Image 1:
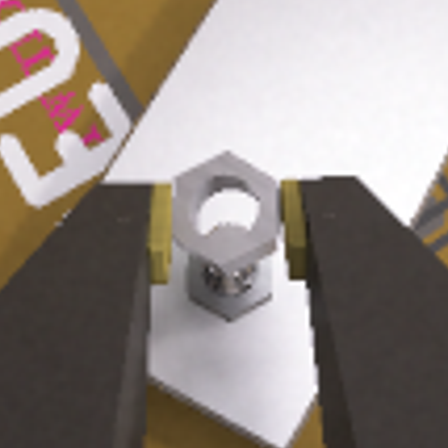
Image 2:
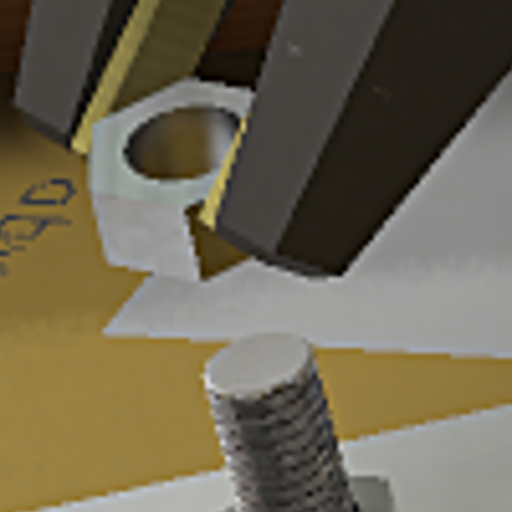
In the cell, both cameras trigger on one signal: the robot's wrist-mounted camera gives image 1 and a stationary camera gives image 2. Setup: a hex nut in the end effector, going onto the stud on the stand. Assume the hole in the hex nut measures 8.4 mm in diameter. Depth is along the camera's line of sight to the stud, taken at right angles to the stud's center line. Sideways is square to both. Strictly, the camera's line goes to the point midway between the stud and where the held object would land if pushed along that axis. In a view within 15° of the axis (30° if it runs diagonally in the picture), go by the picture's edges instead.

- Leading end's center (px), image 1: (230,221)
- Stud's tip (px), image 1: (229,249)
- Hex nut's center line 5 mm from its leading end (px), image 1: (225,211)
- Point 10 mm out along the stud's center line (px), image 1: (229,233)
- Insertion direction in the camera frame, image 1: [-0.02, 0.39, 0.92]
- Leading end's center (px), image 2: (204,219)
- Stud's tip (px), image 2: (257,361)
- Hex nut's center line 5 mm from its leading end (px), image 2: (190,163)
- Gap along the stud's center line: 13 mm
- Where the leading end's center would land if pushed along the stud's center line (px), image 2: (243,367)
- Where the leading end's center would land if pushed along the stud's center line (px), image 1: (230,242)

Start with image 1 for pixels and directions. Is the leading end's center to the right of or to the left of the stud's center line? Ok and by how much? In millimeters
0 mm

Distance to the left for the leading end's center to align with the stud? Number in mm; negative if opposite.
0

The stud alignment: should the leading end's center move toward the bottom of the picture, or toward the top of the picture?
Down

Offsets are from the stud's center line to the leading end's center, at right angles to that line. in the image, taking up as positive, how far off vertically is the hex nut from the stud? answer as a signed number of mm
+1 mm

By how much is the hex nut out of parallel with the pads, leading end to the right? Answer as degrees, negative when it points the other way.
+7

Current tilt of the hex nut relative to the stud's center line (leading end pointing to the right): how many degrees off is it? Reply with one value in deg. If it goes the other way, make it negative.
+7

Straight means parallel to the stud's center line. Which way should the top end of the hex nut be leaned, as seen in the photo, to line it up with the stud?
Right

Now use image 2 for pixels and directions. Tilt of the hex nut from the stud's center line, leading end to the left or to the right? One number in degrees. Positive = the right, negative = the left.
-1
